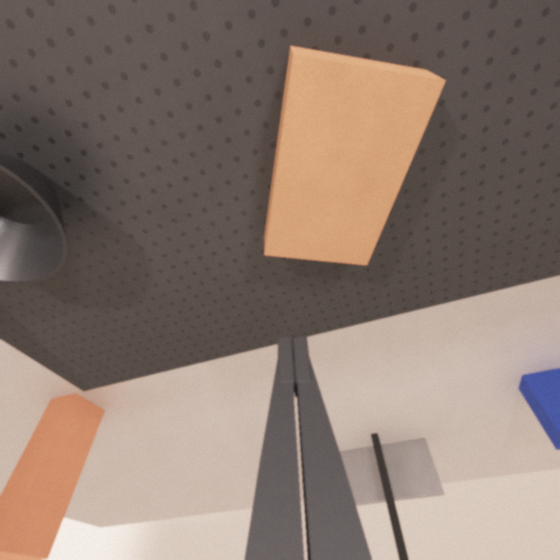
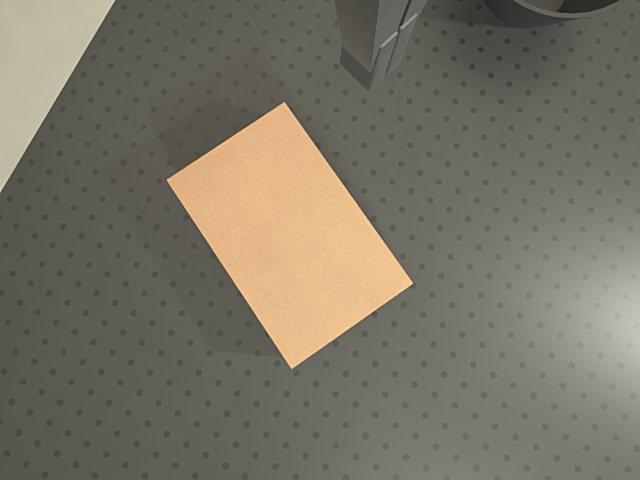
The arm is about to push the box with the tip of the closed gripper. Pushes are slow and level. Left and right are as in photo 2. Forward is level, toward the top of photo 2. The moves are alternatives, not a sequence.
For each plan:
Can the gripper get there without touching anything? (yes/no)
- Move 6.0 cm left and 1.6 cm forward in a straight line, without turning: yes
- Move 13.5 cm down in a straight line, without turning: yes
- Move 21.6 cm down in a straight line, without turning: no
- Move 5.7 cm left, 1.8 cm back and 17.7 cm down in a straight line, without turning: no
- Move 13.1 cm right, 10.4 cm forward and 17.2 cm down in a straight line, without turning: yes
